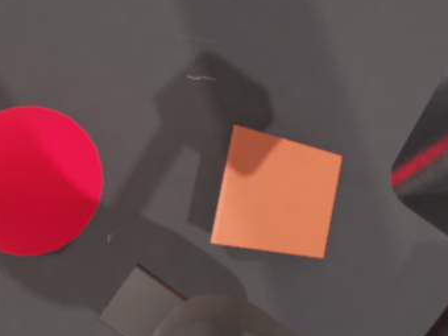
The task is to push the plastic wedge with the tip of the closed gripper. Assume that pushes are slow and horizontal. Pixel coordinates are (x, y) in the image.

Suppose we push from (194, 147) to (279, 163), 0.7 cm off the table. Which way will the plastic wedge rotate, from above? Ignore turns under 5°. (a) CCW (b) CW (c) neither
b
